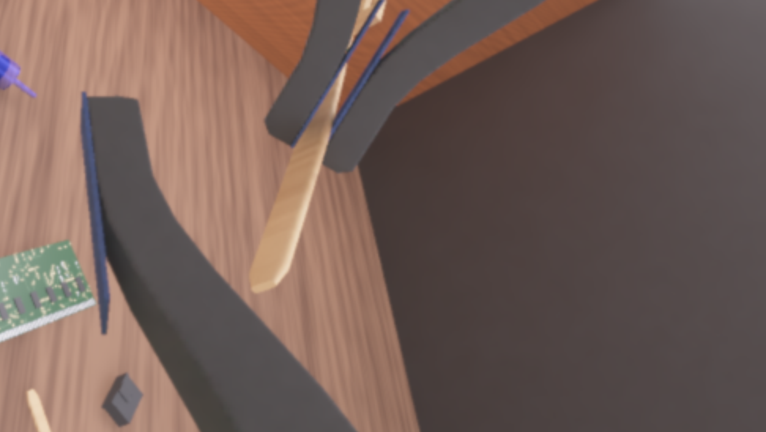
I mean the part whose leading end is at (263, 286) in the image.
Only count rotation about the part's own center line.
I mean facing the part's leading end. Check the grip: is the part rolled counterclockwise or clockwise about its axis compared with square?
Clockwise
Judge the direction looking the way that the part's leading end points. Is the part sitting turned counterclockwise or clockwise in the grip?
Counterclockwise
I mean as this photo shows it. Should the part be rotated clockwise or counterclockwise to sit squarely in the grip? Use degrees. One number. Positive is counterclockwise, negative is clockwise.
26
